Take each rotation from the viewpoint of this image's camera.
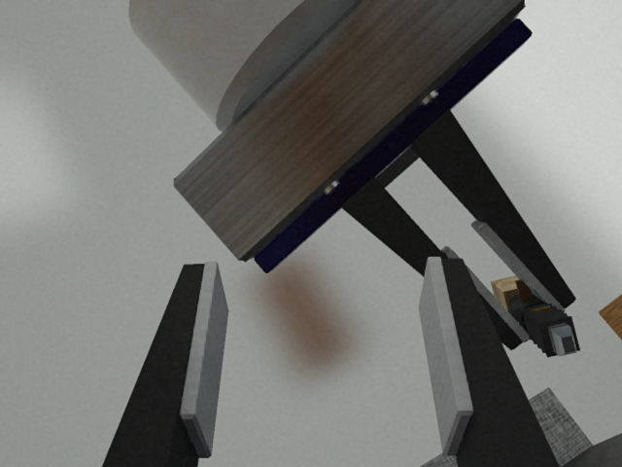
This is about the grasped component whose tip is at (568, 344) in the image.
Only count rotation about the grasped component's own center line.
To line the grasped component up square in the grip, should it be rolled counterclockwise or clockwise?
counterclockwise
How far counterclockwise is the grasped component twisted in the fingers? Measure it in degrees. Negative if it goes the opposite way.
-27
